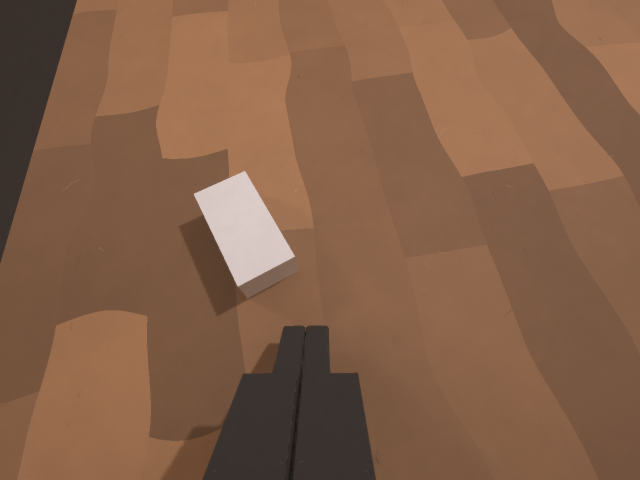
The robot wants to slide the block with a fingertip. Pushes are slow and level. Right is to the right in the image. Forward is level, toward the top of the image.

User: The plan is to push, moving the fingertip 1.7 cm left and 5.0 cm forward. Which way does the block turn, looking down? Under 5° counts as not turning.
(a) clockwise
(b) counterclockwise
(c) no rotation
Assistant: b
